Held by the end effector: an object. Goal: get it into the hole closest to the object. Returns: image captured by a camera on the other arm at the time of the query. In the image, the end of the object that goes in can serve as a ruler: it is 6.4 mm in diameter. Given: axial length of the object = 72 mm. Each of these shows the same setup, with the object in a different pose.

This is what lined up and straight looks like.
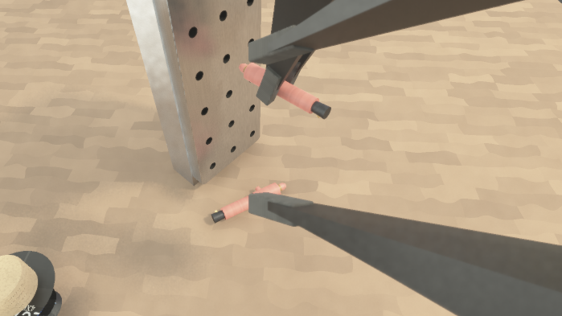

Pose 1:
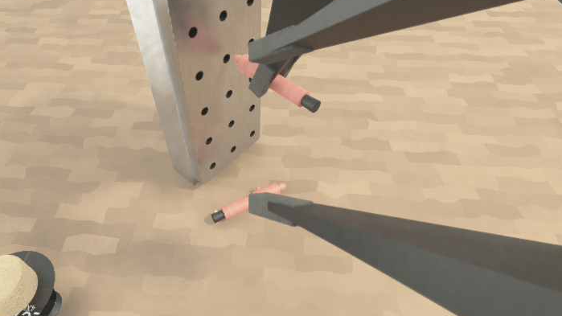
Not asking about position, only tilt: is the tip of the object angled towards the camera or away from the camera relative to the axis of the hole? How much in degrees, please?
2° away
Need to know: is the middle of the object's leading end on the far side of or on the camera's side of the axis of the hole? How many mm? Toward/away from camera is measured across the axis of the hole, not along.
2.4 mm to the camera's side
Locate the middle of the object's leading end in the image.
[235, 57]

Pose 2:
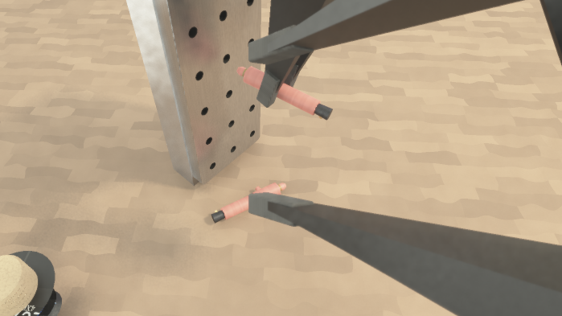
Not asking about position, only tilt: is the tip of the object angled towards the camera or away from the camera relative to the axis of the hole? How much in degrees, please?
12° towards
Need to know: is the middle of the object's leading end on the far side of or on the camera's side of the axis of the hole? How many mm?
2.6 mm to the far side
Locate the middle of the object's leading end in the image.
[238, 69]

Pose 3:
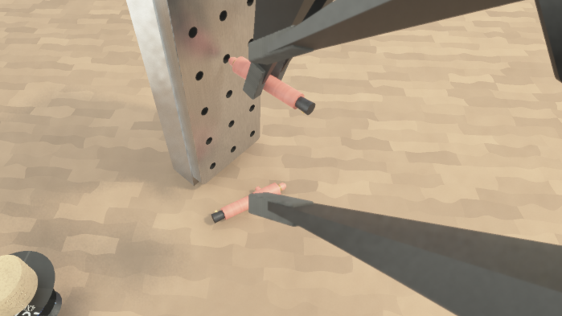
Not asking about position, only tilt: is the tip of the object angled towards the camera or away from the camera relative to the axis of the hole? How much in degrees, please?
2° away
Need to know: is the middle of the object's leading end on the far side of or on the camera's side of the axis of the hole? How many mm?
3.3 mm to the camera's side
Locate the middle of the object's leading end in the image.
[230, 59]

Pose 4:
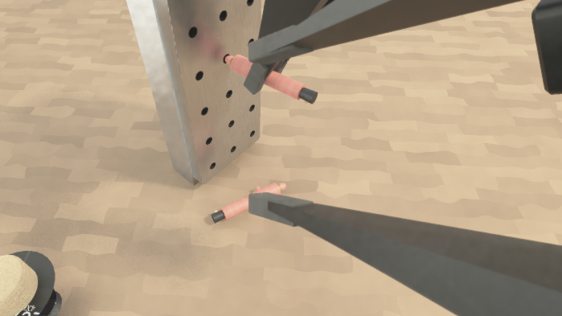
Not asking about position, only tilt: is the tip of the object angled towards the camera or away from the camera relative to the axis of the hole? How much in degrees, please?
4° towards
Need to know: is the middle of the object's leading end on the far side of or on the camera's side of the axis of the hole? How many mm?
0.1 mm to the camera's side
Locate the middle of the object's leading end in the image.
[226, 58]

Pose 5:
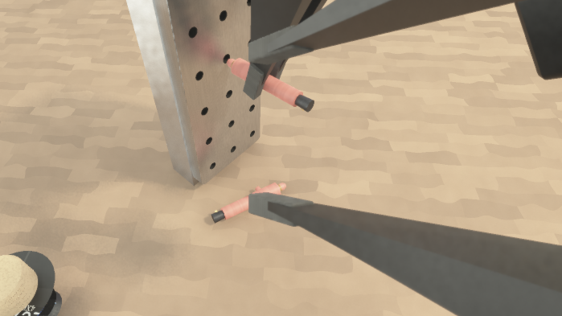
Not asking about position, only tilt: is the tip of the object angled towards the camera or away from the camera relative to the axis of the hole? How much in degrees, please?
0°
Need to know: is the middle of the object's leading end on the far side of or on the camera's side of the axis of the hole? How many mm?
1.6 mm to the far side
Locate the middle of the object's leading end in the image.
[228, 61]

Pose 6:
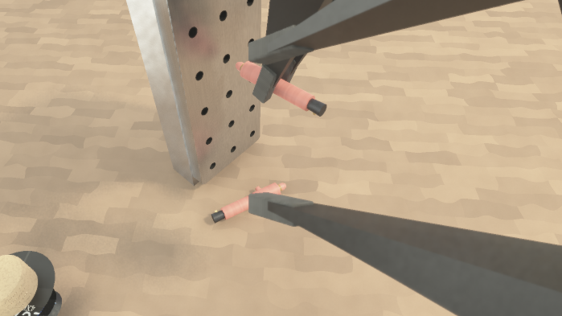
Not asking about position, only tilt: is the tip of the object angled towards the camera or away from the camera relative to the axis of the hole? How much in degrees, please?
0°
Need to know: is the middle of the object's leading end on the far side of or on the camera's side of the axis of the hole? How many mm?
0.1 mm to the far side
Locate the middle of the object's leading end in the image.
[237, 64]

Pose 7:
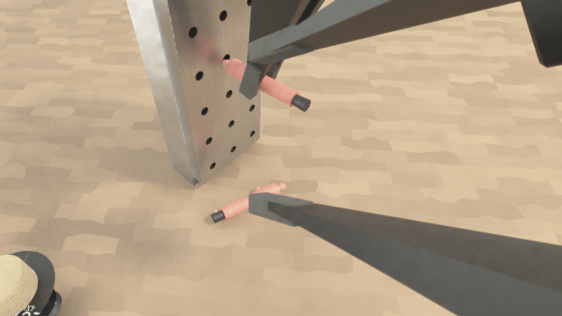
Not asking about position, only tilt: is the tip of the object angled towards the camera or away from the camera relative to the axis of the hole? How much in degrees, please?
1° towards
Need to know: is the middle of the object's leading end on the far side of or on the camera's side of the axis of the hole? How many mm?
0.7 mm to the camera's side
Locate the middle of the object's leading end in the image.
[224, 62]
